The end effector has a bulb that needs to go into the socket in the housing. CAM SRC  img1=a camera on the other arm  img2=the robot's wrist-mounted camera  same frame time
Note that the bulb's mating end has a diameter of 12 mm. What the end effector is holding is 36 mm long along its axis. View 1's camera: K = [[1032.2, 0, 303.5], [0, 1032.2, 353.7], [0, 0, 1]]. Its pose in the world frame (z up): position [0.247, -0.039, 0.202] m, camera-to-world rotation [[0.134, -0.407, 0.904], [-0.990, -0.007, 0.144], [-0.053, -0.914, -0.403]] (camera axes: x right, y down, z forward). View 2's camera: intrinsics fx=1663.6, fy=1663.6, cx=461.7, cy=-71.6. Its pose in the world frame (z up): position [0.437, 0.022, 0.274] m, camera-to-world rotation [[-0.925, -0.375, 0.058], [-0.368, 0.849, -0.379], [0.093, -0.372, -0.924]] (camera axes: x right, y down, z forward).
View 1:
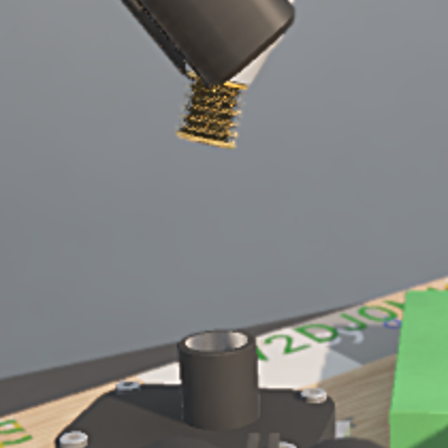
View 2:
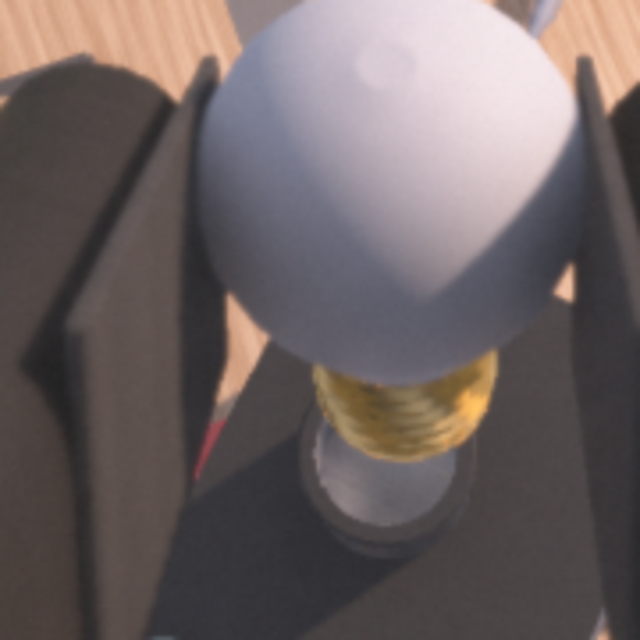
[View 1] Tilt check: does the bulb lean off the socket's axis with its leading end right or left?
left
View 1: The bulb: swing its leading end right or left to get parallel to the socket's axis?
right
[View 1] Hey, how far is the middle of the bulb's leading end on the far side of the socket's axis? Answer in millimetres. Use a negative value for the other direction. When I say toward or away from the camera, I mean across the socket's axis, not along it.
-2.4
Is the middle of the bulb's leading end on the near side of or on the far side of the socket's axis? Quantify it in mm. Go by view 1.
near side, 2.4 mm
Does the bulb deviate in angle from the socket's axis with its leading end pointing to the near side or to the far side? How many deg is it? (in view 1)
near side, 3.1 degrees
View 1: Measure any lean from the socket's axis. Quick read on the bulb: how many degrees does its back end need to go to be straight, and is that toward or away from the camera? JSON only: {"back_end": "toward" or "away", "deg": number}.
{"back_end": "toward", "deg": 3.1}
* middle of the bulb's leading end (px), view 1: (204, 142)
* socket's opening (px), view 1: (217, 341)
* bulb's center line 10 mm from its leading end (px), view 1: (215, 88)
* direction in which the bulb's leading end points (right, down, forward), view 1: [-0.23, 0.94, 0.24]
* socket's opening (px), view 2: (386, 450)
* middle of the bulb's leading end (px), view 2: (405, 379)
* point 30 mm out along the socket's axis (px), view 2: (375, 399)
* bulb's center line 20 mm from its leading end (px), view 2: (396, 226)
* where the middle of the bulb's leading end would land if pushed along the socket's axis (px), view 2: (413, 452)
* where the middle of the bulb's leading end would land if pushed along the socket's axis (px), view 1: (218, 344)
